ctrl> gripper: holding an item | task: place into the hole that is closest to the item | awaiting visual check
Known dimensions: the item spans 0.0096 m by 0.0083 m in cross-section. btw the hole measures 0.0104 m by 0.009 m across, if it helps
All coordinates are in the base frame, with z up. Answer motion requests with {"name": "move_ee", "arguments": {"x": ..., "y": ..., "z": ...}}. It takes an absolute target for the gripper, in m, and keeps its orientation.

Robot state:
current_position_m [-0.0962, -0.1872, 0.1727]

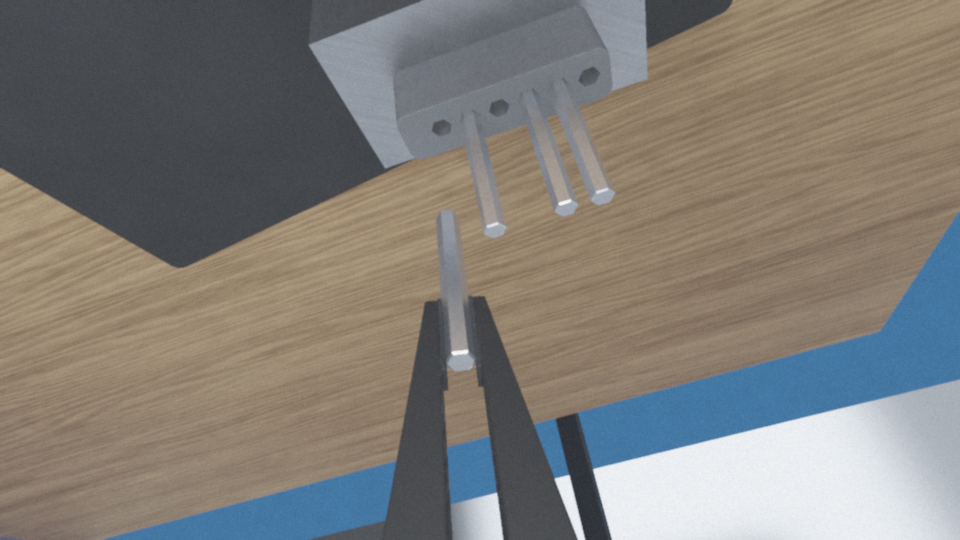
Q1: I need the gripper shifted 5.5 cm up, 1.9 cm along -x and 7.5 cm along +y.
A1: {"name": "move_ee", "arguments": {"x": -0.1152, "y": -0.1122, "z": 0.2277}}

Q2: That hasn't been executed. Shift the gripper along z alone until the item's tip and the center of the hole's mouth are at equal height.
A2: {"name": "move_ee", "arguments": {"x": -0.0962, "y": -0.1872, "z": 0.1182}}
